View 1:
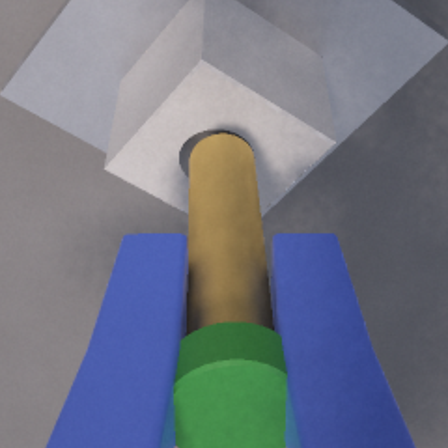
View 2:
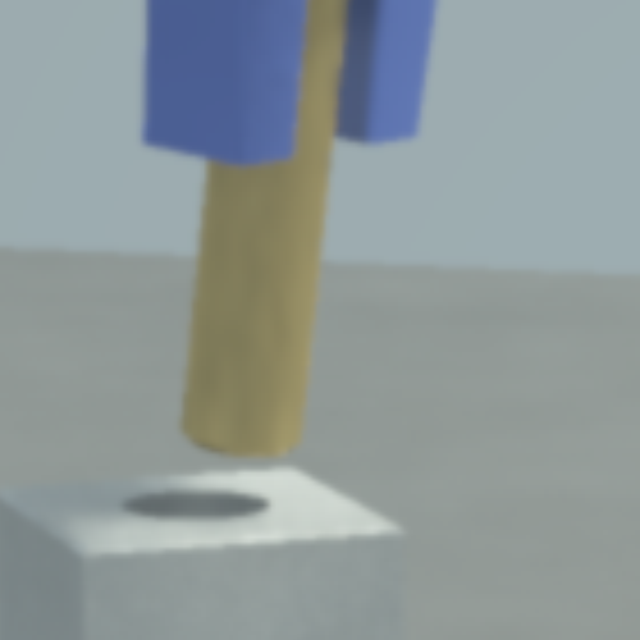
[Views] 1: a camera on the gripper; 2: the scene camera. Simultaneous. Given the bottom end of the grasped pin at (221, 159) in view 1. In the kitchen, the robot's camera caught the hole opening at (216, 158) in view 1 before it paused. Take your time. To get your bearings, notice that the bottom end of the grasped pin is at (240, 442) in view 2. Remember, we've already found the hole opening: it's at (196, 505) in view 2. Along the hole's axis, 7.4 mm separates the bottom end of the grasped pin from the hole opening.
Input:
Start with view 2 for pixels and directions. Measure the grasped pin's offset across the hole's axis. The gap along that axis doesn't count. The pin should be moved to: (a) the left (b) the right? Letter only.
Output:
a
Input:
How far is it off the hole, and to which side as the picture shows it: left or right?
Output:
5 mm to the right
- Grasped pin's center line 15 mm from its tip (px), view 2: (254, 301)
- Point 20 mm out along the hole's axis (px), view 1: (215, 232)
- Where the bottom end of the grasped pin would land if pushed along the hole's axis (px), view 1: (222, 134)
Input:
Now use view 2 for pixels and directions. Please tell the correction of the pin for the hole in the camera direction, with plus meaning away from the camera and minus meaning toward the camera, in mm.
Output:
+5 mm
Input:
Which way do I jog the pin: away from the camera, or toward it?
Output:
away
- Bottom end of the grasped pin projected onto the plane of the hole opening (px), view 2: (241, 513)
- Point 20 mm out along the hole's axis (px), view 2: (193, 314)
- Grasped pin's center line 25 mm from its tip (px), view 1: (226, 243)
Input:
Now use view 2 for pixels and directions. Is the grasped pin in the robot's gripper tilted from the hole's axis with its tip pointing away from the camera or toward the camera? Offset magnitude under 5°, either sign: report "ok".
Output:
Away
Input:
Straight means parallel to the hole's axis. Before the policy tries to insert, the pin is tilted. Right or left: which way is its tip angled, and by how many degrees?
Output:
Left, 6.0 degrees
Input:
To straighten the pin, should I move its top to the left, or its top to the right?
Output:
Top to the left
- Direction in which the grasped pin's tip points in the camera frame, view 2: [-0.15, 0.94, 0.29]
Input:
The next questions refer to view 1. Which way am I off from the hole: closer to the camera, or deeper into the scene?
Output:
Closer to the camera.
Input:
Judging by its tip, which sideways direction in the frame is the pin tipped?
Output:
Left
